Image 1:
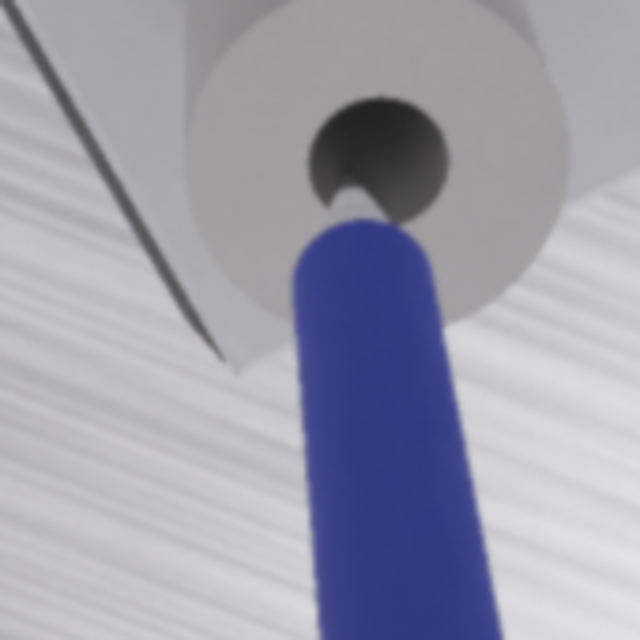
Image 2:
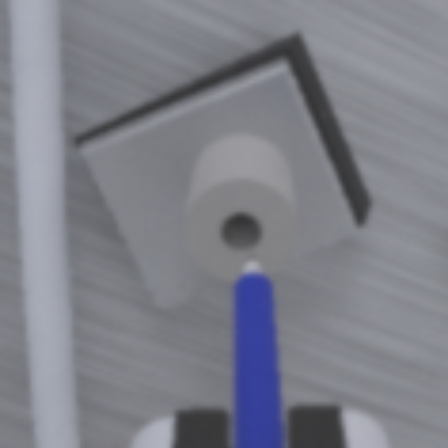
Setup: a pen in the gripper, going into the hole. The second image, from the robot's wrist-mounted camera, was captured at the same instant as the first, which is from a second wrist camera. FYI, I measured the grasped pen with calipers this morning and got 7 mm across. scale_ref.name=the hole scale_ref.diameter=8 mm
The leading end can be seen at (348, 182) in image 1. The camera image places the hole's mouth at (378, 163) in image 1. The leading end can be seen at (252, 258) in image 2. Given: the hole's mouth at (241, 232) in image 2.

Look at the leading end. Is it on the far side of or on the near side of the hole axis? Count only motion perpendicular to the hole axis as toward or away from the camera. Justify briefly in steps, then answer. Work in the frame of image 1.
Image 1: leading end at (348, 182), hole at (378, 163)
Image 2: leading end at (252, 258), hole at (241, 232)
Let g be the gap along the axis, d the offset away from image 1's camera, and s the offset to the right in image 1
s ≈ -1.8 mm
In image 1 it looks 0.7 mm out along the axis: 0.38 g + 0.93 d + 0.01 s = 0.7
In image 2 it looks 4.9 mm out along the axis: 0.39 g - 0.92 d + 0.08 s = 4.9
Solving: g = 7.5 mm, d = -2.3 mm
So: near side

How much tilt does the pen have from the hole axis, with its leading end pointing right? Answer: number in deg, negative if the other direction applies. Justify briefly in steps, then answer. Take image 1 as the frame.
Leading end at (348, 182)
30 mm back along its center line: (384, 446)
If it were straight, that would be at (389, 448)
The difference has a component of 4.3 px left
At about 23.2 px/mm, that's 4.3 / 23.2 = 0.2 mm
Its tail end leans asin(0.2 / 30) = 0° that way
So: 0

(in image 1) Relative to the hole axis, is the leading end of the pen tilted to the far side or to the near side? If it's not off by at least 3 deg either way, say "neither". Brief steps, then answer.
If it were straight, the pen would be seen about 23° from end-on
It's seen about 22° from end-on
Its tail end leans 23 - 22 = 1° to the near side, so its leading end points to the far side
So: neither

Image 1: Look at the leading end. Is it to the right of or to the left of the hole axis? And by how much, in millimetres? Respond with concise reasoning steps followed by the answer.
Leading end at (348, 182), hole at (378, 163)
Gap along the axis ≈ 7.5 mm
Pushed straight in, it lands at (340, 131)
Its miss has a component of 32.1 px left
Scale that way ≈ 17.85 px/mm
Offset = 32.1 / 17.85 = 1.8 mm
So: 1.8 mm left
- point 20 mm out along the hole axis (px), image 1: (406, 315)
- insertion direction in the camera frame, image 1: [-0.09, -0.26, 0.96]
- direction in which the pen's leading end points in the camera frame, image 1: [-0.08, -0.25, 0.96]
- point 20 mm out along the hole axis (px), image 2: (241, 277)
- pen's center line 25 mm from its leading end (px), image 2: (254, 322)
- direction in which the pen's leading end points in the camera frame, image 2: [0.02, -0.31, 0.95]
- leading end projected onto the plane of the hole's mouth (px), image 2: (251, 242)

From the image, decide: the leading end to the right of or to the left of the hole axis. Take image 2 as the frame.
right

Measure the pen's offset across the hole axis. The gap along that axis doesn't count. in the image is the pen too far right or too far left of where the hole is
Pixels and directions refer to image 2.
too far right
